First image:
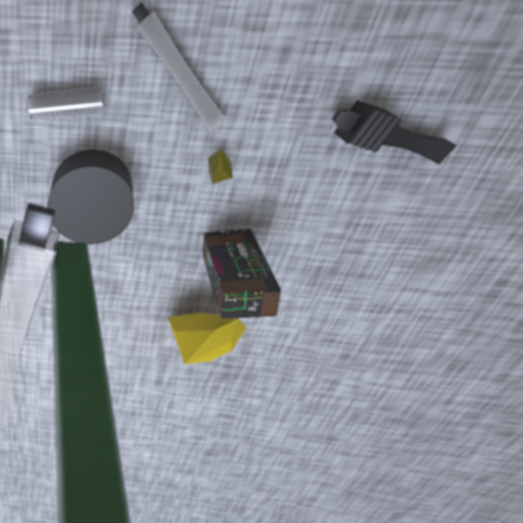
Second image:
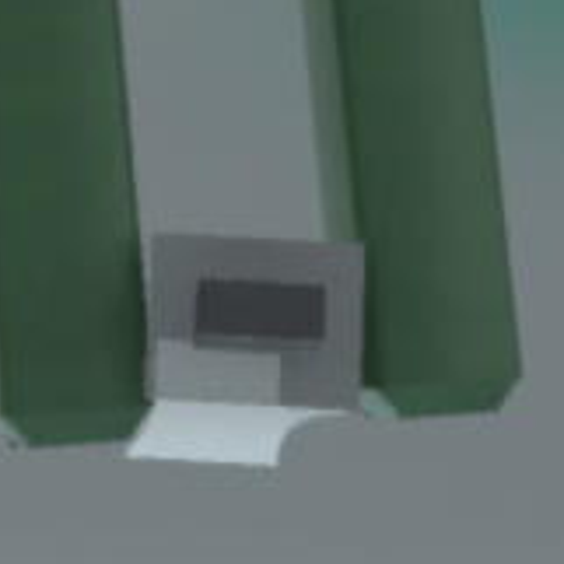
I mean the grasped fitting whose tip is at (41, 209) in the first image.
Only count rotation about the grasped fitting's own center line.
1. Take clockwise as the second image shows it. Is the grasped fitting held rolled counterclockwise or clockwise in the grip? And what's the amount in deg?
clockwise, 8.3°
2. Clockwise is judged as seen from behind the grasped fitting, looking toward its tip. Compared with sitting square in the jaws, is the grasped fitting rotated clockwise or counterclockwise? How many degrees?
counterclockwise, 8.3°
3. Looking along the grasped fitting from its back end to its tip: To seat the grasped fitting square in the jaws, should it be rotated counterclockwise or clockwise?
clockwise
